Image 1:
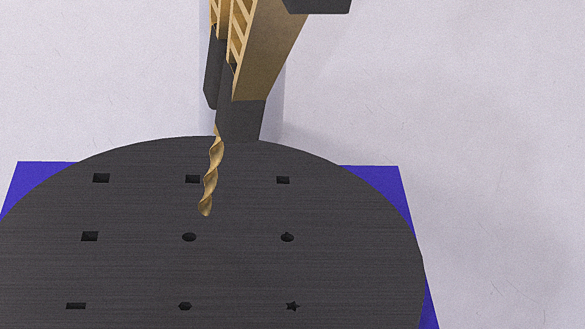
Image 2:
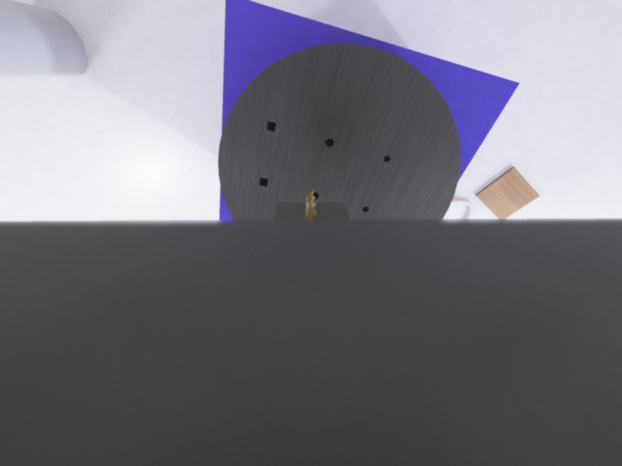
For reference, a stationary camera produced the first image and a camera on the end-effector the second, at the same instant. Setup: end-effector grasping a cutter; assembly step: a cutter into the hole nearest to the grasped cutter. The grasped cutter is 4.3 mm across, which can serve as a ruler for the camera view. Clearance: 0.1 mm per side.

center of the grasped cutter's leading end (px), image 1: (203, 212)
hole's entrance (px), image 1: (189, 236)
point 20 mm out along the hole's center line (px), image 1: (188, 184)
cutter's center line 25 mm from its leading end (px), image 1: (216, 149)
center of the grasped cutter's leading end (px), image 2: (310, 192)
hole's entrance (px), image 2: (315, 195)
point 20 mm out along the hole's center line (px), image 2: (311, 212)
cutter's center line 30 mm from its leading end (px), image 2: (310, 211)
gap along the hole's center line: 7 mm
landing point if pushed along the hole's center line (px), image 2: (311, 187)
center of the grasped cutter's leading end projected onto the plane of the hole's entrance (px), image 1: (203, 230)
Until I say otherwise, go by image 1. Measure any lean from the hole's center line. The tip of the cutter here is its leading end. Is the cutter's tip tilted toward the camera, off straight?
No.
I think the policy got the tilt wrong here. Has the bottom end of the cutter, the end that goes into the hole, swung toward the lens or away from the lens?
away
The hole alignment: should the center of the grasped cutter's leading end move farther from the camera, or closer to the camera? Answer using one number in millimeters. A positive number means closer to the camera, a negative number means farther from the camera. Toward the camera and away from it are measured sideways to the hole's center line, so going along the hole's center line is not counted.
3
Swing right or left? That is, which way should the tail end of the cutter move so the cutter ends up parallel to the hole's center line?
left
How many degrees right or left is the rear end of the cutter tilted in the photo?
9.0° right.
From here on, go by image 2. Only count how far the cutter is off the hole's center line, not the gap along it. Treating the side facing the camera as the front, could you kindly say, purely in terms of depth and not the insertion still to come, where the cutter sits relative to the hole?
In front of it
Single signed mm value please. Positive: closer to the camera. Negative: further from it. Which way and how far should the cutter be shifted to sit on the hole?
-4
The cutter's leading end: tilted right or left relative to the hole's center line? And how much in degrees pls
left, 4.3°
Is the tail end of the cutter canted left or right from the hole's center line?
right
